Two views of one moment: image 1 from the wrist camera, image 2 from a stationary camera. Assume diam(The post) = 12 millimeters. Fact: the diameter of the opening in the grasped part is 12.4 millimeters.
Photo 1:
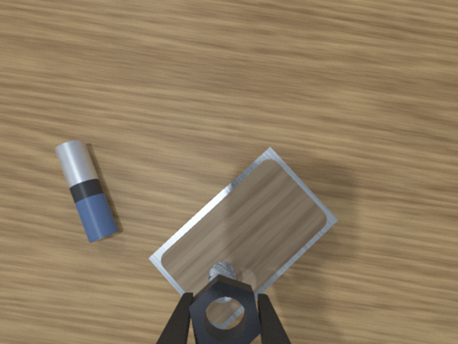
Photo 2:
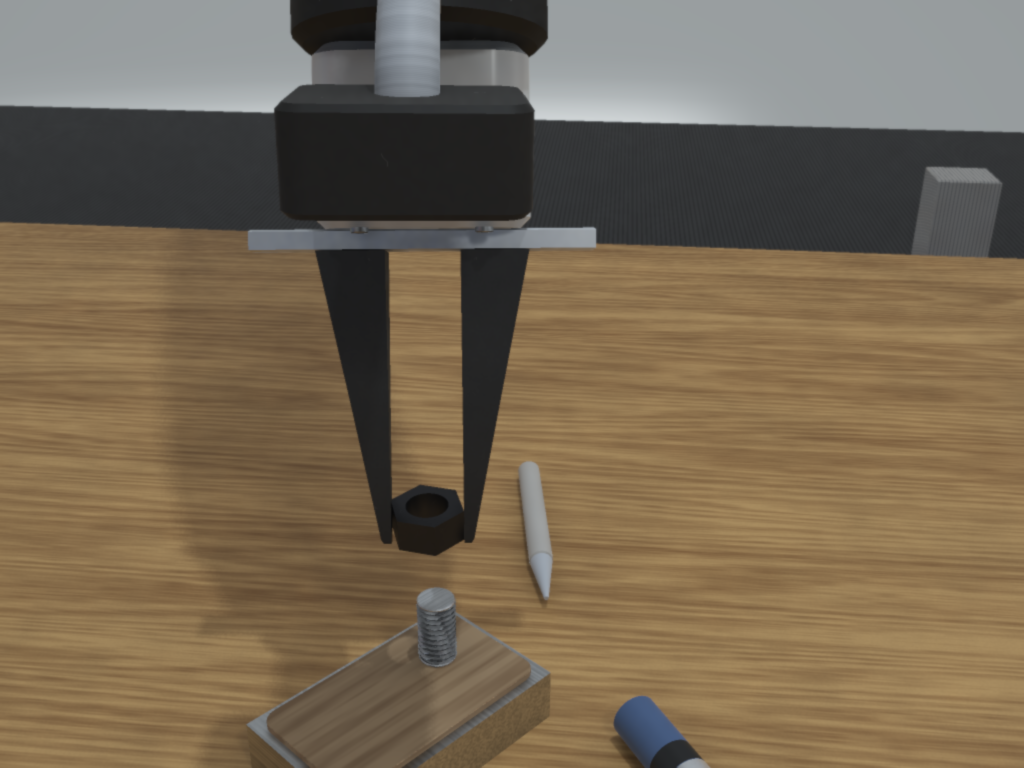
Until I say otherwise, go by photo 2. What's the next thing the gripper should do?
Tilt the grasped part's rear end 2° away from the camera, pivoting on its leading end. Move the grasped part 1.5 mm right and 0.6 mm toward the camera. Then push it straight on.

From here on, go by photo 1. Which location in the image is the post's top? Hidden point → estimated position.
(221, 287)

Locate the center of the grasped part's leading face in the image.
(225, 309)

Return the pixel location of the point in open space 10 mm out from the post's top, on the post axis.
(221, 295)

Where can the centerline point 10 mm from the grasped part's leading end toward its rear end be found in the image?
(225, 319)

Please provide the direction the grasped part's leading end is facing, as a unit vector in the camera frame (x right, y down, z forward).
[-0.03, 0.14, 0.99]

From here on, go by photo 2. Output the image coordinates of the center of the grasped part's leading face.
(428, 534)

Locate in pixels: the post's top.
(435, 598)

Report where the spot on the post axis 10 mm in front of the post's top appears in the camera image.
(435, 570)

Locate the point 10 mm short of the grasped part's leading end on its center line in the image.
(427, 505)

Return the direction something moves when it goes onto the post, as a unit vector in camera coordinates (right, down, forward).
[0.00, 0.90, 0.44]

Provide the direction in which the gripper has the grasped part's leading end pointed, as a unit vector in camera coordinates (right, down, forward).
[0.01, 0.88, 0.48]

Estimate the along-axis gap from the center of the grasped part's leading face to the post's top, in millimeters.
22.5 mm

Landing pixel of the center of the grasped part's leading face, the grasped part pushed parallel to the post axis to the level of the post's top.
(430, 597)

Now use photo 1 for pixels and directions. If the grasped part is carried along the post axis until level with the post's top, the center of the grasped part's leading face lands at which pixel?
(225, 289)

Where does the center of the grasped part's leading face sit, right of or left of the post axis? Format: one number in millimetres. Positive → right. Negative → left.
1.6
